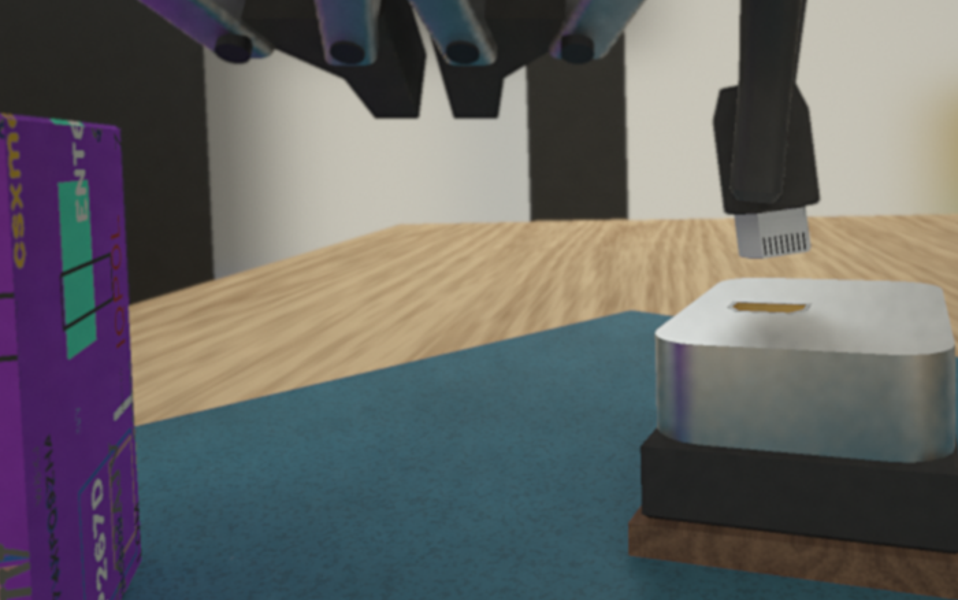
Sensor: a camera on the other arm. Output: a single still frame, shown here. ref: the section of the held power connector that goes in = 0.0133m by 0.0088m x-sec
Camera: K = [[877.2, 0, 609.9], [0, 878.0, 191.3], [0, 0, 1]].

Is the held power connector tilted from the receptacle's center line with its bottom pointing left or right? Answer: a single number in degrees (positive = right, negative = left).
6
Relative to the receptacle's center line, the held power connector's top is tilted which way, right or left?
left
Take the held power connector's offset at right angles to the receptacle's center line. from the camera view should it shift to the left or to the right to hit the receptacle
to the left
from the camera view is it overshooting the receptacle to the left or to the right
to the right
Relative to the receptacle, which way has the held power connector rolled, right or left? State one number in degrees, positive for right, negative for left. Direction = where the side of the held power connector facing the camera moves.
28
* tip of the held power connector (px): (777, 253)
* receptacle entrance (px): (767, 307)
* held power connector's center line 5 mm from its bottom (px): (774, 228)
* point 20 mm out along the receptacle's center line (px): (766, 206)
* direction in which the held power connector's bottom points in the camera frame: [0.13, 0.99, 0.02]
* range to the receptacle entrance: 17.7 cm
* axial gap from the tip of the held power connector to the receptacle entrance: 10.4 mm
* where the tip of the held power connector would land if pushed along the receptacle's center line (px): (778, 306)
